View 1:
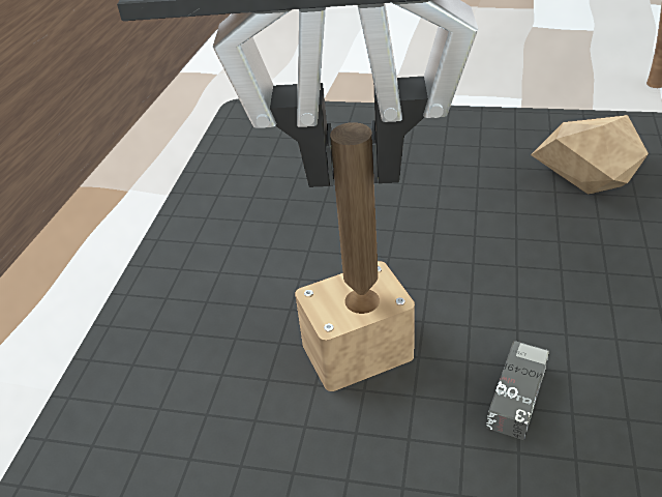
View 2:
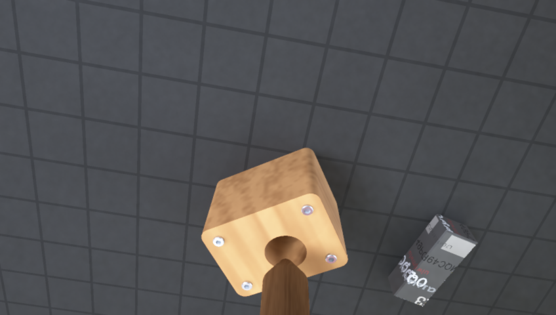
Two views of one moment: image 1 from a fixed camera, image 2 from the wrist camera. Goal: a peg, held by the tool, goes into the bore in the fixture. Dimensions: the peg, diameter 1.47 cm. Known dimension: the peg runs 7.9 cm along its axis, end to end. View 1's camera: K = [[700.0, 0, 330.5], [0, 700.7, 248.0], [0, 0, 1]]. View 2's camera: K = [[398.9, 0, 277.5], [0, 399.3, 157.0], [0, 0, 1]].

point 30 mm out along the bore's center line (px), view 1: (359, 249)
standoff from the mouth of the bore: 6 mm
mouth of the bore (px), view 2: (285, 252)
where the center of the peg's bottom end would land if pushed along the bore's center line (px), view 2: (285, 252)
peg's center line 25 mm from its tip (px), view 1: (358, 247)
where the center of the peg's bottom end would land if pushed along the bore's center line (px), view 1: (362, 300)
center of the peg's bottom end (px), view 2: (285, 263)
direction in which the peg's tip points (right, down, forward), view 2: [0.03, -0.46, 0.89]
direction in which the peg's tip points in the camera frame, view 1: [0.08, 0.75, 0.66]
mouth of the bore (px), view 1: (362, 300)
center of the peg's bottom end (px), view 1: (361, 291)
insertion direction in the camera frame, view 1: [0.07, 0.75, 0.66]
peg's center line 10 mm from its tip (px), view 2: (285, 285)
